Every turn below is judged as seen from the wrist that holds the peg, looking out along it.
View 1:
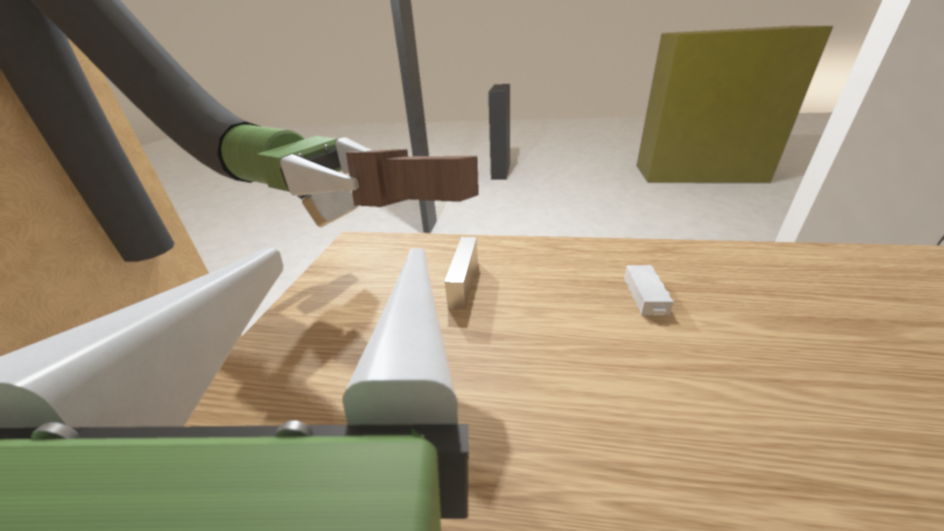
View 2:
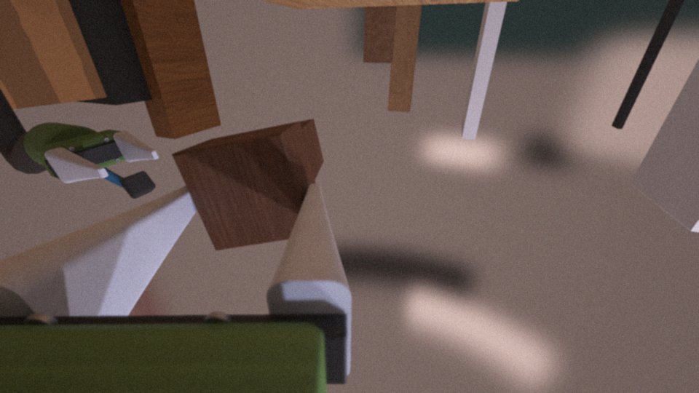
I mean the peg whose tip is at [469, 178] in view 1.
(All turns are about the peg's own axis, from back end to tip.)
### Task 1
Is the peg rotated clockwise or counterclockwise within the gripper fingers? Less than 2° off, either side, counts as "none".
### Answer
counterclockwise
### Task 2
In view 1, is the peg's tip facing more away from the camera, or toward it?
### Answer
toward
